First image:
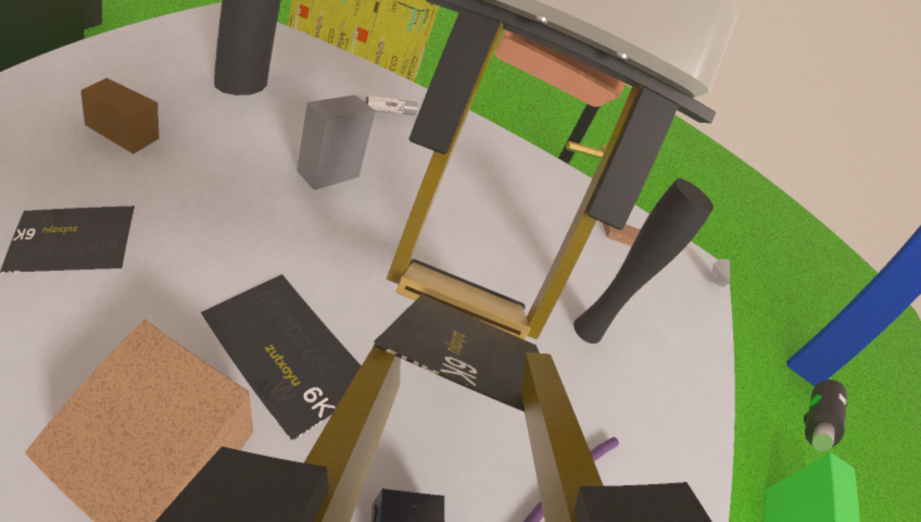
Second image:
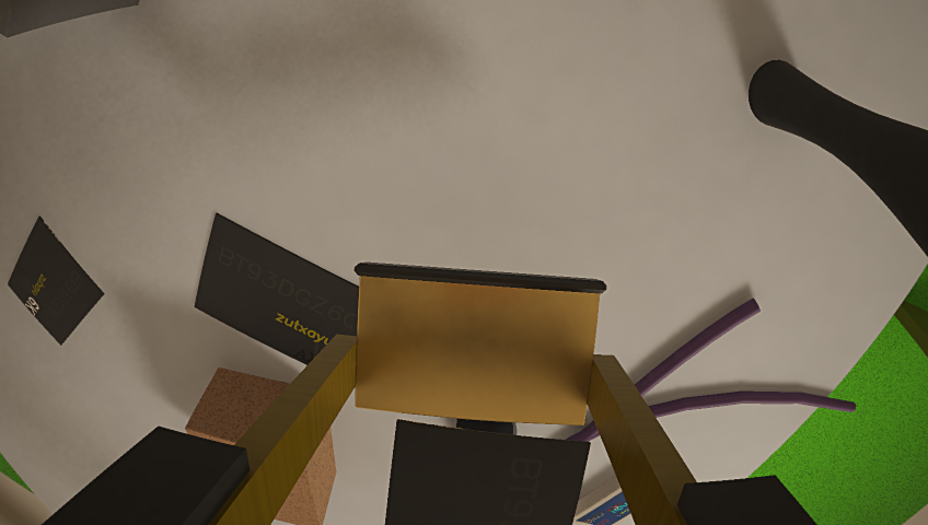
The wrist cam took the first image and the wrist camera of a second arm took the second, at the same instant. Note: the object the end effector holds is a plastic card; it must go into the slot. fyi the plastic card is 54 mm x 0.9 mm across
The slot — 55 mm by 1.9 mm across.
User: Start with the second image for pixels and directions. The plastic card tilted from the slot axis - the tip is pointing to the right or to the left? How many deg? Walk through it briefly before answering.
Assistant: Tip at (495, 433)
20 mm back along its center line: (484, 497)
If it were straight, that would be at (488, 495)
The difference has a component of 4.3 px to the left
At about 3.53 px/mm, that's 4.3 / 3.53 = 1.2 mm
Its back end leans asin(1.2 / 20) = 3° that way, so its tip points to the right
Final answer: 3° right

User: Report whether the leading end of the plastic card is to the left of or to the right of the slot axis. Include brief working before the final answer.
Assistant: Tip at (495, 433), slot at (469, 414)
Gap along the axis ≈ 4.9 mm
Pushed straight in, it lands at (497, 416)
Its miss has a component of 27.5 px to the right
Scale that way ≈ 3.73 px/mm
Offset = 27.5 / 3.73 = 7.4 mm
Final answer: Right

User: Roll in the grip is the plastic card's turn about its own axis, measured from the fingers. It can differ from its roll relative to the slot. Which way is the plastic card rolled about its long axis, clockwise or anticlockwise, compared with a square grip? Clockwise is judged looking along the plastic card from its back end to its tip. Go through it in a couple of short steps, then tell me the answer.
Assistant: Across its tip, its midline runs from (401, 419) to (586, 441)
Square in the fingers, that would run from (411, 412) to (588, 451)
So it's rolled about 20° clockwise
Final answer: Clockwise

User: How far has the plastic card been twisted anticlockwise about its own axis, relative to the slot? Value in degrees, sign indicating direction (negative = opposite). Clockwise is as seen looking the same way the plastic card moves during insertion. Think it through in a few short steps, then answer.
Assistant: Across its tip, its midline runs from (401, 419) to (586, 441)
Matched to the slot, that would run from (402, 419) to (586, 442)
So it's rolled about 1° clockwise
Final answer: -1

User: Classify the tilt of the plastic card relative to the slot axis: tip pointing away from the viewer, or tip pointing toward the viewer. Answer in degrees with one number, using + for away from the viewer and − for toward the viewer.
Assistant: +5
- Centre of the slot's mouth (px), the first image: (463, 310)
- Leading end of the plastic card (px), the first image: (479, 320)
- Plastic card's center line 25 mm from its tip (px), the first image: (477, 333)
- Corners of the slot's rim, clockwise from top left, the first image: (406, 285), (520, 331), (519, 335), (405, 289)
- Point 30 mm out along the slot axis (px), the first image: (461, 333)
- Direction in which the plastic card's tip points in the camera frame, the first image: [0.06, -0.08, 0.99]
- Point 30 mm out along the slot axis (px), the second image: (461, 508)
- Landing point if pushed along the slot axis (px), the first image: (479, 317)

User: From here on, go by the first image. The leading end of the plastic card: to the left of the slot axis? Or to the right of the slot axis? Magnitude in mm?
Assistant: 6.9 mm right
